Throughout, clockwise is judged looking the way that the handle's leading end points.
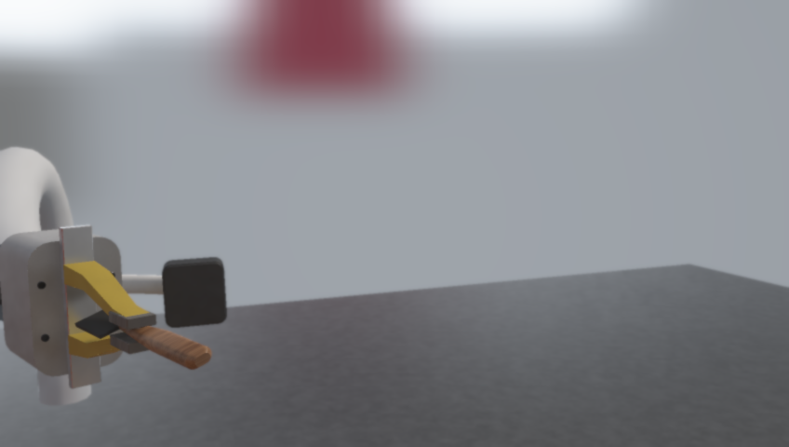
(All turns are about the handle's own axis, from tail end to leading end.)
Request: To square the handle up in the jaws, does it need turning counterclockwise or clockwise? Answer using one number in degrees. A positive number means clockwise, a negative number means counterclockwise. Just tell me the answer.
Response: -18
